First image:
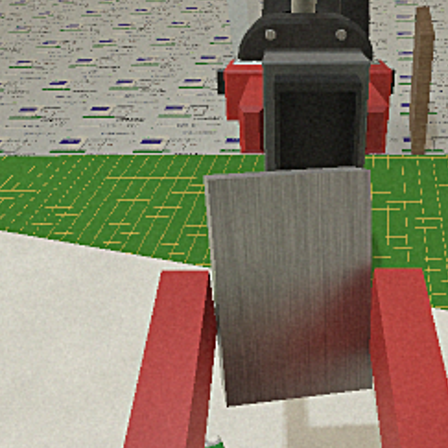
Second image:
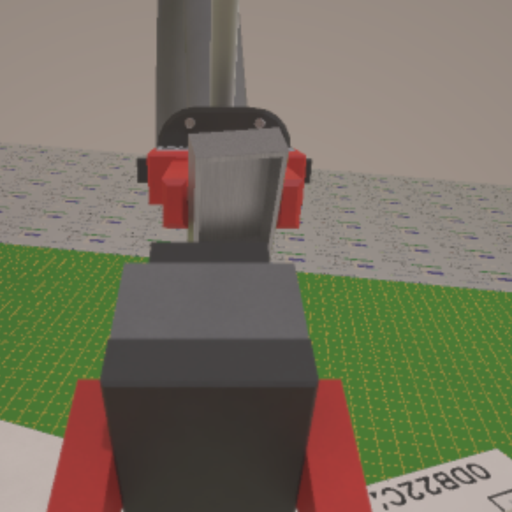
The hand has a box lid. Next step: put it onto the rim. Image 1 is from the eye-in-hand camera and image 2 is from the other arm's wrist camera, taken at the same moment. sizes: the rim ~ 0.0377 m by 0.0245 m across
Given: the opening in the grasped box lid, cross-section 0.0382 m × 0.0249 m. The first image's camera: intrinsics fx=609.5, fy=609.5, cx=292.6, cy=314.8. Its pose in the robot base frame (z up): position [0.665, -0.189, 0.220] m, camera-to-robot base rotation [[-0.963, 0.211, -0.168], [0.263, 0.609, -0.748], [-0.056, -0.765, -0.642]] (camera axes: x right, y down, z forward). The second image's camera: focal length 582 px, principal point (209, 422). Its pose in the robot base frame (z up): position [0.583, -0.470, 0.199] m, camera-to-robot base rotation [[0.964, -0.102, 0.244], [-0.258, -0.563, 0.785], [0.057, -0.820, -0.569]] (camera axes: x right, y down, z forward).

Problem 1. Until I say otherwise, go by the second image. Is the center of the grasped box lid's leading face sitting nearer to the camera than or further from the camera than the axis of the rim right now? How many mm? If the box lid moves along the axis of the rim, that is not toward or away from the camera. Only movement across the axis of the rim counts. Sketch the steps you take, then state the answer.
The second image: leading end at (237, 213), rim at (209, 316)
The first image: leading end at (284, 277), rim at (316, 150)
Let g be the gap along the axis, d the offset away from the second image's camera, and s the offset to the right in the second image
s ≈ 8.7 mm
In the second image it looks 32.9 mm out along the axis: 0.58 g - 0.81 d + 0.04 s = 32.9
In the first image it looks 23.1 mm out along the axis: 0.24 g + 0.94 d - 0.22 s = 23.1
Solving: g = 68.8 mm, d = 9.1 mm
=> further, 9.1 mm
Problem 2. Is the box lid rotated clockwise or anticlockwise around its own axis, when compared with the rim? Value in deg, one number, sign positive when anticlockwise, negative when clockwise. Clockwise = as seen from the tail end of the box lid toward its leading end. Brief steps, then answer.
Across its leading end, its midline runs from (194, 217) to (279, 209)
Matched to the rim, that would run from (194, 218) to (279, 208)
So it's rolled about 1° anticlockwise
=> +1
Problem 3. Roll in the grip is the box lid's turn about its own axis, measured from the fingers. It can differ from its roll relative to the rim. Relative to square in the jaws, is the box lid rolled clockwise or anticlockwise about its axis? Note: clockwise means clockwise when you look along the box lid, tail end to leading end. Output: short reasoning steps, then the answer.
Across its leading end, its midline runs from (194, 217) to (279, 209)
Square in the fingers, that would run from (194, 218) to (279, 208)
So it's rolled about 2° anticlockwise
=> anticlockwise
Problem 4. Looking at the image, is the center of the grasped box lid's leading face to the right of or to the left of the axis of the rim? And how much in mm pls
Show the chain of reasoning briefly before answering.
Leading end at (237, 213), rim at (209, 316)
Gap along the axis ≈ 68.5 mm
Pushed straight on, it lands at (246, 344)
Its miss has a component of 36.3 px to the right
Scale that way ≈ 4.19 px/mm
Offset = 36.3 / 4.19 = 8.7 mm
=> right, 8.7 mm
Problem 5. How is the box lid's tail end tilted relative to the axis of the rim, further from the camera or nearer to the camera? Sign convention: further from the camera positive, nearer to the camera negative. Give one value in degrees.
-13
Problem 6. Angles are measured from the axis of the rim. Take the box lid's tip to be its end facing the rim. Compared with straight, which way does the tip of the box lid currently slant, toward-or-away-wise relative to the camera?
Away from the camera
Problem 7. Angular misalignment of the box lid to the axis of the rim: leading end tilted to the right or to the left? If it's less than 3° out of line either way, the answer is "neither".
right
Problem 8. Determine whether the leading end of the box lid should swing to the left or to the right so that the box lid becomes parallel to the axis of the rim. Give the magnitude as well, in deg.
left, 10°
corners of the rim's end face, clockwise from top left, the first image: (273, 82), (362, 82), (355, 212), (275, 212)
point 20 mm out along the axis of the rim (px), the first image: (319, 169)
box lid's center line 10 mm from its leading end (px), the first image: (293, 289)
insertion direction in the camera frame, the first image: [-0.01, -0.48, 0.87]
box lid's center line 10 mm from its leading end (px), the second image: (230, 194)
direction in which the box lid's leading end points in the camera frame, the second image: [0.19, 0.83, -0.52]
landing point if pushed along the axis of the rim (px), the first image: (285, 178)
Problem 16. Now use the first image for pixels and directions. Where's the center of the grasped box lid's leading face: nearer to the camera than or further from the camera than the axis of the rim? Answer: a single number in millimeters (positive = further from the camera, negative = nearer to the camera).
+7.7
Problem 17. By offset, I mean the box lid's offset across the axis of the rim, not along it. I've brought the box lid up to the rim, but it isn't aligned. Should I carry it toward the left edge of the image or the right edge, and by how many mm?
The right edge, 9.7 mm
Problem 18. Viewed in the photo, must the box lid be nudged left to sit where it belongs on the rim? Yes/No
No
